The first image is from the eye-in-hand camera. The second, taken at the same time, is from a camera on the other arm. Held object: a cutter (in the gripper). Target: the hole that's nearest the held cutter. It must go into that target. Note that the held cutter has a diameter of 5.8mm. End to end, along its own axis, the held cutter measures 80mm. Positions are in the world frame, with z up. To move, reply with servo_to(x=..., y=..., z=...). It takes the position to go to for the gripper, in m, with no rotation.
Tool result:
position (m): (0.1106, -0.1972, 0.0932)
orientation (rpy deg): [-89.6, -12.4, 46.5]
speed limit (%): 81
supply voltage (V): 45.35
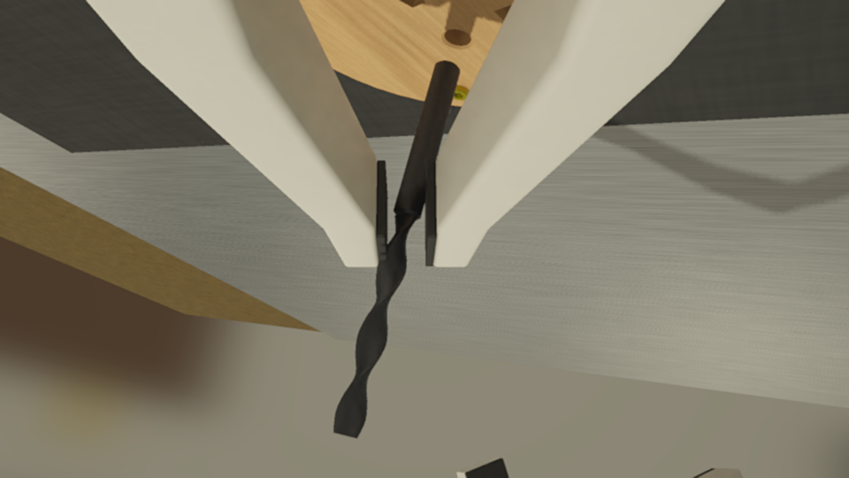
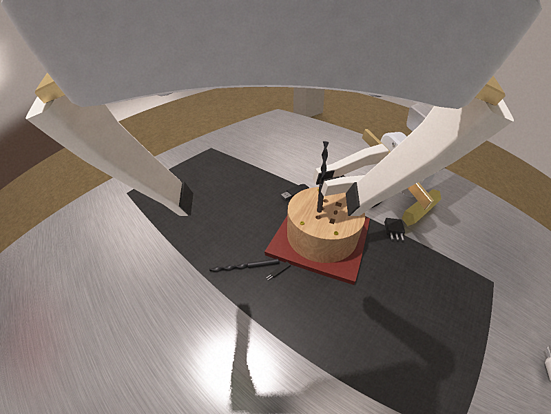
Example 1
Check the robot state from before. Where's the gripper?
(0.1106, -0.1972, 0.0932)

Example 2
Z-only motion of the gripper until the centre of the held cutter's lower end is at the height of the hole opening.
servo_to(x=0.1106, y=-0.1972, z=0.0855)

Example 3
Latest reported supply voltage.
45.35 V

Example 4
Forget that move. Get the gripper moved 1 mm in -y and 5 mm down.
servo_to(x=0.1106, y=-0.1982, z=0.0882)
